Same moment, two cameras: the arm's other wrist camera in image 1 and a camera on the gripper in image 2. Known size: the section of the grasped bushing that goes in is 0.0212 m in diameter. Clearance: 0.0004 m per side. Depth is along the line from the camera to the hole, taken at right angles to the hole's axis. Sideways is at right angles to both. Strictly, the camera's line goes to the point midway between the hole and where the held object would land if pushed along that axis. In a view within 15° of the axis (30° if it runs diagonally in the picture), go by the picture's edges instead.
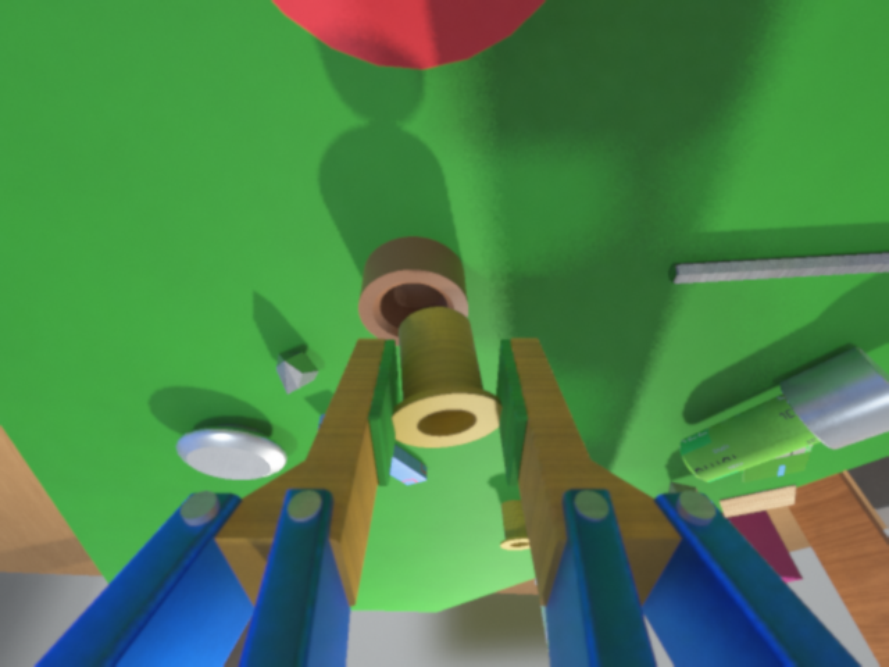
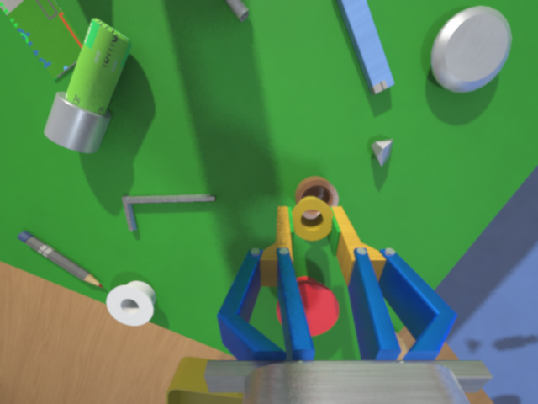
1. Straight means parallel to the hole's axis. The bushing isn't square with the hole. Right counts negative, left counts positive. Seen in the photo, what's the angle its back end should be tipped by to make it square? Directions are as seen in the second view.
-3°
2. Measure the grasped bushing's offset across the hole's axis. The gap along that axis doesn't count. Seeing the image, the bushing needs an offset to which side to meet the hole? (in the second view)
The right
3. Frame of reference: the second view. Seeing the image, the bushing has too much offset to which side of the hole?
The left
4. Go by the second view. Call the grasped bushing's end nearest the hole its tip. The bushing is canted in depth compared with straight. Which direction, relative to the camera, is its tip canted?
Away from the camera
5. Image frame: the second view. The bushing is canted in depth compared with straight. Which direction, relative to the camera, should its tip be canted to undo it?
Toward the camera
